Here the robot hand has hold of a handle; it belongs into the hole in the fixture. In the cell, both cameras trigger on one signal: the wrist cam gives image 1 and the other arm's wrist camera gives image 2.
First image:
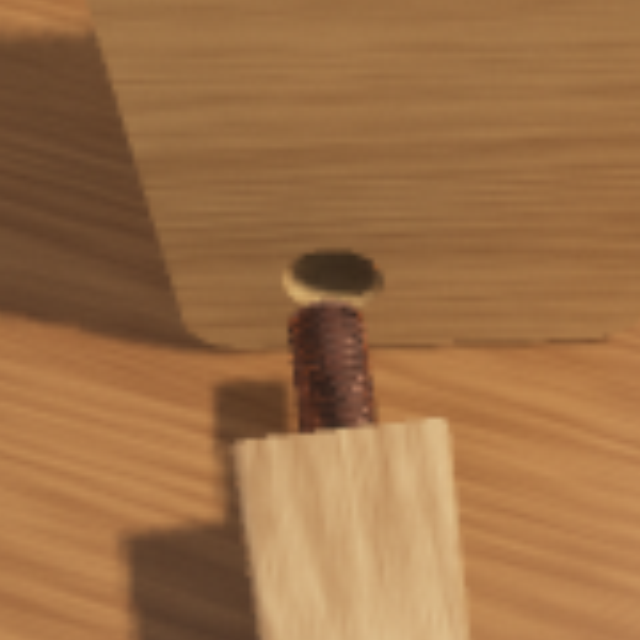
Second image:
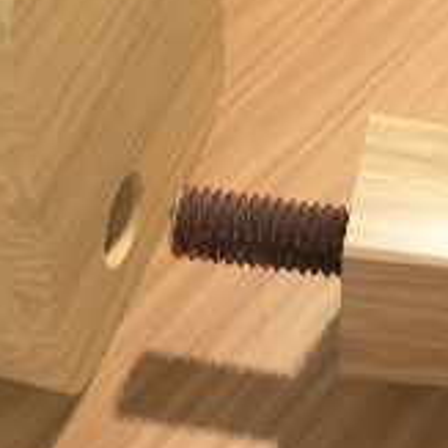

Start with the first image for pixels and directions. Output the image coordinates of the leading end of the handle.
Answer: (325, 320)
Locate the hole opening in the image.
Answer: (333, 281)
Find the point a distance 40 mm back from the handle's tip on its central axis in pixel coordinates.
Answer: (360, 606)
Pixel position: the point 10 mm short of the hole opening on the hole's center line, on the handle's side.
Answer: (334, 347)
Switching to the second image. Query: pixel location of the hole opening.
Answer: (124, 218)
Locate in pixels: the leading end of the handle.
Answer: (178, 220)
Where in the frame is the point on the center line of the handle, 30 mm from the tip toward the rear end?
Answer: (406, 250)
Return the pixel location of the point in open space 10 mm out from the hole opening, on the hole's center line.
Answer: (195, 235)
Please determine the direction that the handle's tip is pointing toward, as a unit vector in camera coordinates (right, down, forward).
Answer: [-0.99, -0.11, 0.11]
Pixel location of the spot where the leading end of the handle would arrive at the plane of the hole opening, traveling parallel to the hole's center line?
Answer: (120, 207)
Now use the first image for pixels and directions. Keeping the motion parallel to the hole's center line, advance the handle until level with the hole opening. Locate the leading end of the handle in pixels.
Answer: (325, 266)
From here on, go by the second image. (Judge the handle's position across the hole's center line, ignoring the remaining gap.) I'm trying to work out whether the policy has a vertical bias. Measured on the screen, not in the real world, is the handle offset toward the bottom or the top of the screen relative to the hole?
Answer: Top
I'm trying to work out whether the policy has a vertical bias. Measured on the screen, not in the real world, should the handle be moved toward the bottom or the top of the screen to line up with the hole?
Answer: Bottom
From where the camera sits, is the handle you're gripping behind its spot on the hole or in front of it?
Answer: In front
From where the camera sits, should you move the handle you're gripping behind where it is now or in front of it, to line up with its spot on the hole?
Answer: Behind
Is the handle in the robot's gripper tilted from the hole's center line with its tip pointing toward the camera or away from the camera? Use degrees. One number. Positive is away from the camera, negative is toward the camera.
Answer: -3
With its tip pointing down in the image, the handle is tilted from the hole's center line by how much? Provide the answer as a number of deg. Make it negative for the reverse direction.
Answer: 5
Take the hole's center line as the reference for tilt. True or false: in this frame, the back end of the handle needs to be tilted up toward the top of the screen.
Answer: False
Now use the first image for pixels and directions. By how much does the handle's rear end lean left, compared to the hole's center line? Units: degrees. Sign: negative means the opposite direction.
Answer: -6
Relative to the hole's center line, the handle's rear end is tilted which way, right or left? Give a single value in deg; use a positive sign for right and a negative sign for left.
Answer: 6
